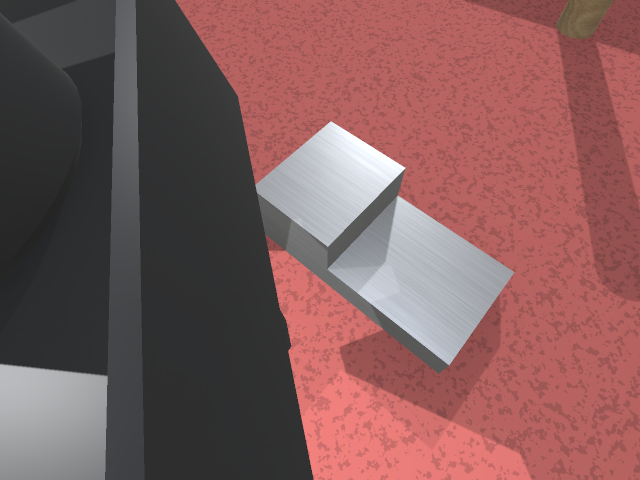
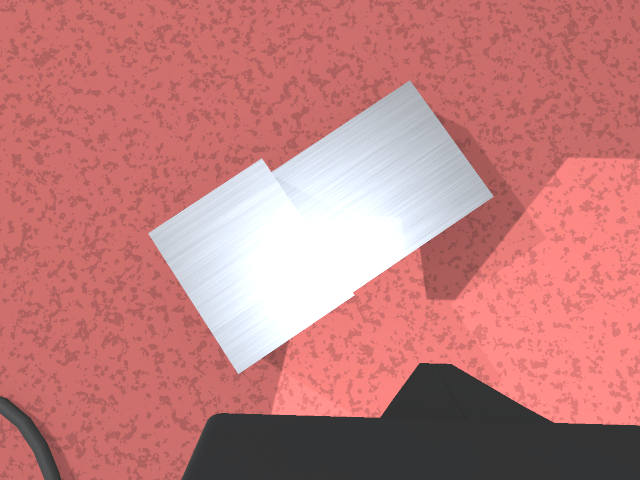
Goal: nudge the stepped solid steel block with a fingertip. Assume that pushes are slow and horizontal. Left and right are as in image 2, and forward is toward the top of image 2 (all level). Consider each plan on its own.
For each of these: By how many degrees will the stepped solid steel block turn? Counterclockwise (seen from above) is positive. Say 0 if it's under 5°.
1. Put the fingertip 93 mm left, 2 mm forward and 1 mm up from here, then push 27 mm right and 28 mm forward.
0
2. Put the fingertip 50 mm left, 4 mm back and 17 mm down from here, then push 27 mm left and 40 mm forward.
-30
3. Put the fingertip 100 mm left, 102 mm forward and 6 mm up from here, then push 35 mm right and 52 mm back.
23
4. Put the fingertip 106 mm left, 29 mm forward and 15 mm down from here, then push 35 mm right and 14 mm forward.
0
